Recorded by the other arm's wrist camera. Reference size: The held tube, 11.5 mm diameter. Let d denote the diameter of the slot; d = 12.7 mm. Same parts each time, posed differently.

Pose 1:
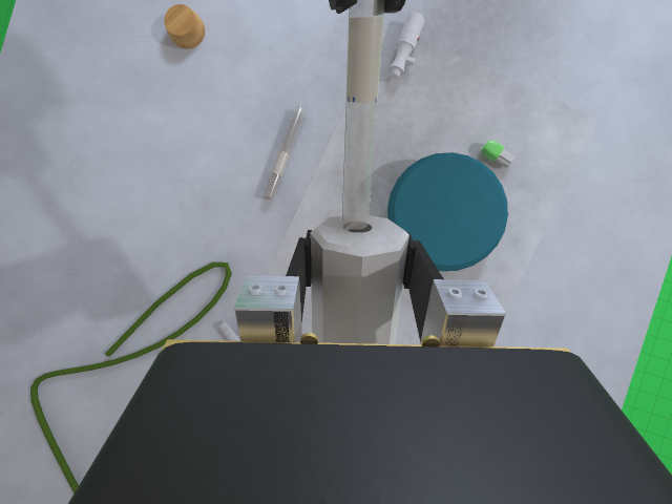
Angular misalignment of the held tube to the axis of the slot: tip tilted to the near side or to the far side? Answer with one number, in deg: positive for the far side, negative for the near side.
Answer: 2
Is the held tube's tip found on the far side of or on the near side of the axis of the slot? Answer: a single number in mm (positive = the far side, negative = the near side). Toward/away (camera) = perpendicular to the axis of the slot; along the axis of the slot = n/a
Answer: -1
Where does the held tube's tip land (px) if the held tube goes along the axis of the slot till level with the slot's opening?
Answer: (354, 227)

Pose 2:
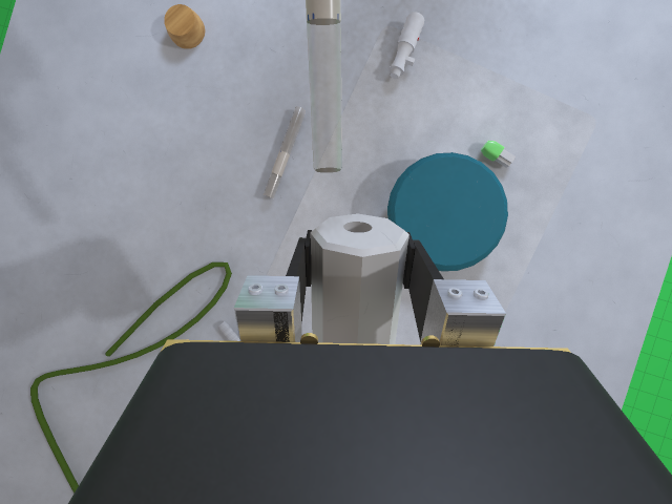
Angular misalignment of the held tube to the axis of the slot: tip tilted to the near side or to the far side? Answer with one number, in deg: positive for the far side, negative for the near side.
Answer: -2
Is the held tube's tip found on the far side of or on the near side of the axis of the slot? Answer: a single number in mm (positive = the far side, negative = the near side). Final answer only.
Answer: -3
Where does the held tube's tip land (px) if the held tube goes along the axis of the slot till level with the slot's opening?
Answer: (327, 229)

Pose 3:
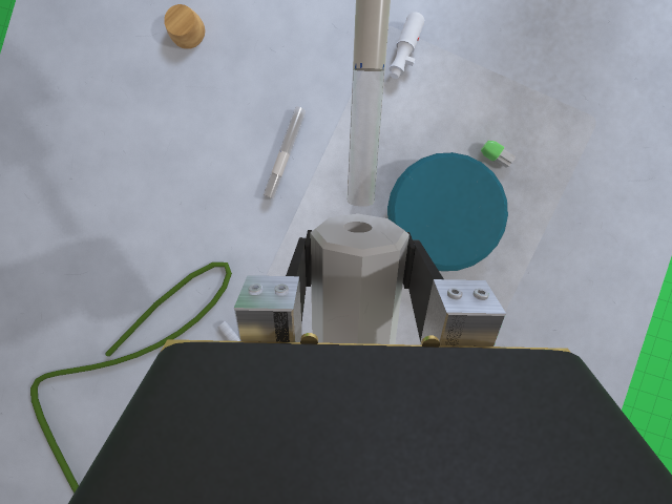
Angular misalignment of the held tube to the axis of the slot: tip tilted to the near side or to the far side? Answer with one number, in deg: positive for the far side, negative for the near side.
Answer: -3
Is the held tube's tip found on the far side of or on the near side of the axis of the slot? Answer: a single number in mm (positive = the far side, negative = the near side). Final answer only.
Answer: -2
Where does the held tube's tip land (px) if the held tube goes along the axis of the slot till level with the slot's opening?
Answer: (359, 228)

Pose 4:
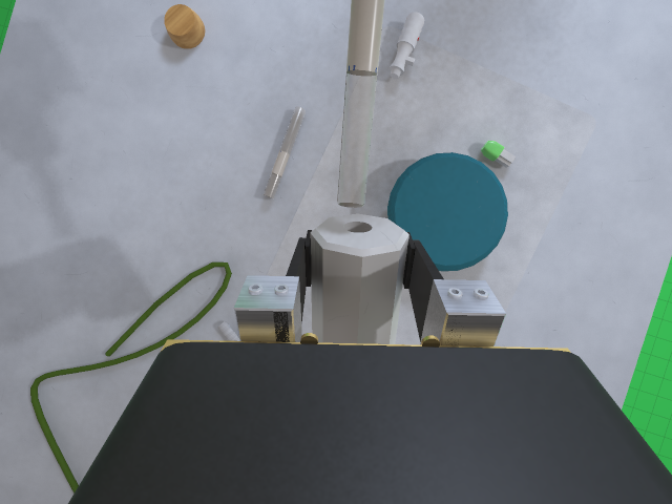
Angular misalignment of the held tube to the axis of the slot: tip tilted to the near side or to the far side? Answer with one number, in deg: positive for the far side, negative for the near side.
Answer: -8
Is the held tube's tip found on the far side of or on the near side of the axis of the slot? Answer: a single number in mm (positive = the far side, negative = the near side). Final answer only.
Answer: -3
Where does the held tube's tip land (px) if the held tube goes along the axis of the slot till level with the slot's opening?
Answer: (349, 229)

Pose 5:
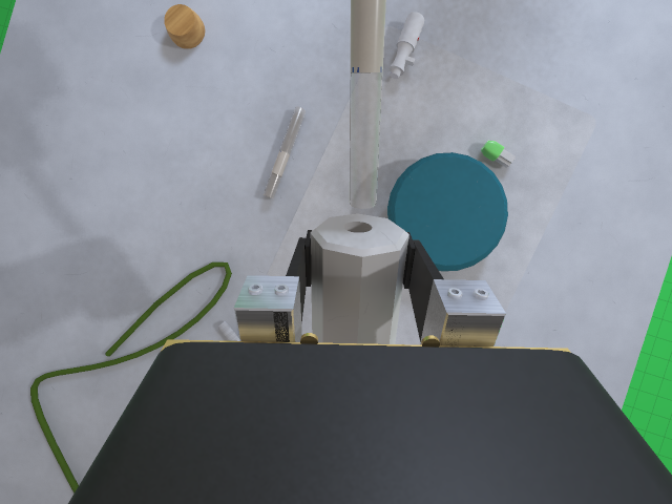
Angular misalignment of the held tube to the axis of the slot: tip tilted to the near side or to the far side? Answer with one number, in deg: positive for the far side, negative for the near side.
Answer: 1
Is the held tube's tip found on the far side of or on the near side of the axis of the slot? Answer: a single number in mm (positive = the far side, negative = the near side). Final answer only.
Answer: -1
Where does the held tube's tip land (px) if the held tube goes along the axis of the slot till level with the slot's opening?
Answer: (361, 228)
